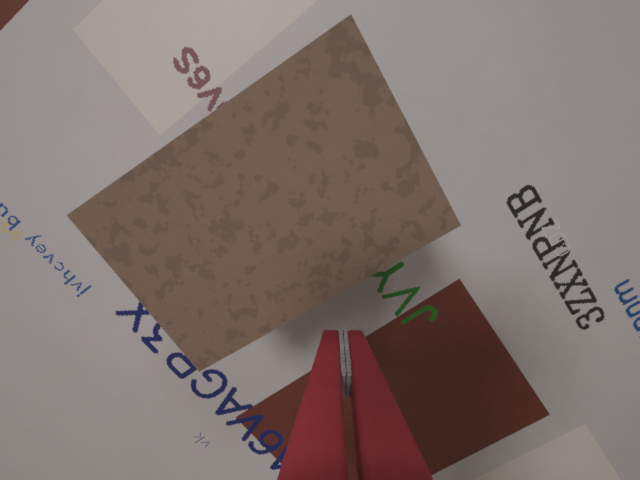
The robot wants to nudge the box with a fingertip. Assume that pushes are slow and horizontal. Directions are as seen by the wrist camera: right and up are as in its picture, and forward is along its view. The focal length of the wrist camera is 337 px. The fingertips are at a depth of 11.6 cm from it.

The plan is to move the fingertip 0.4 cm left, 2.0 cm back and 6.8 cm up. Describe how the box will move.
It slides, and turns counterclockwise by about 40° (seen from above).

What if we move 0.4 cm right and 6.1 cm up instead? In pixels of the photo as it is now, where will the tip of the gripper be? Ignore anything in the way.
(353, 161)
